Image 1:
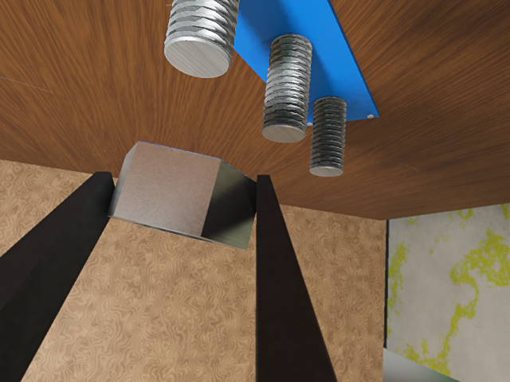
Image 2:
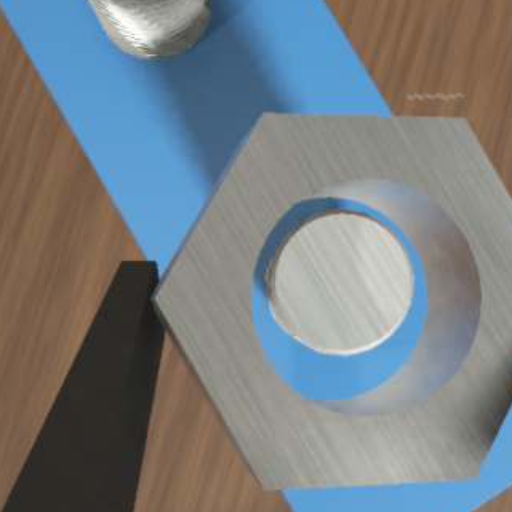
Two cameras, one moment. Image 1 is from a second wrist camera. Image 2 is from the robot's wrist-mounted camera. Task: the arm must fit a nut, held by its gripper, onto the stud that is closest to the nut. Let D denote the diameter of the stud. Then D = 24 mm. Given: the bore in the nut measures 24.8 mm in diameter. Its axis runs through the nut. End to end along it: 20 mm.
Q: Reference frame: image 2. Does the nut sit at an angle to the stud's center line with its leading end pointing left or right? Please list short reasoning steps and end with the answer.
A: Leading end at (330, 297)
20 mm back along its center line: (368, 295)
If it were straight, that would be at (344, 296)
The difference has a component of 23.9 px right
At about 9.47 px/mm, that's 23.9 / 9.47 = 2.5 mm
Its back end leans asin(2.5 / 20) = 7° that way, so its leading end points left
So: left

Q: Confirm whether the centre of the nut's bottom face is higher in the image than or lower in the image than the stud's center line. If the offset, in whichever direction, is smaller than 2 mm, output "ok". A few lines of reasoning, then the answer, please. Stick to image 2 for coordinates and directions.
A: Leading end at (330, 297), stud at (343, 281)
Gap along the axis ≈ 39.9 mm
Pushed straight on, it lands at (312, 298)
Its miss has a component of 17.5 px down in the image
Scale that way ≈ 6.3 px/mm
Offset = 17.5 / 6.3 = 2.8 mm
So: lower
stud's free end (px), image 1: (197, 60)
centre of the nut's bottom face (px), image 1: (193, 169)
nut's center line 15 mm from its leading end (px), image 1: (180, 215)
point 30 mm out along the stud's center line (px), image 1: (184, 141)
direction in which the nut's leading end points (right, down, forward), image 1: [0.23, -0.95, 0.21]
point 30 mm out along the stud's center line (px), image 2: (362, 276)
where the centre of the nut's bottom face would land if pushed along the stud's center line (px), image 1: (210, 57)

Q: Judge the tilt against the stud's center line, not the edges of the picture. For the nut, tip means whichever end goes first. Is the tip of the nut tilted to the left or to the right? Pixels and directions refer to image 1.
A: The tip is tilted to the right.

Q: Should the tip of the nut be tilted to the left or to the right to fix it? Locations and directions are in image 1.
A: The tip should be tilted to the left.
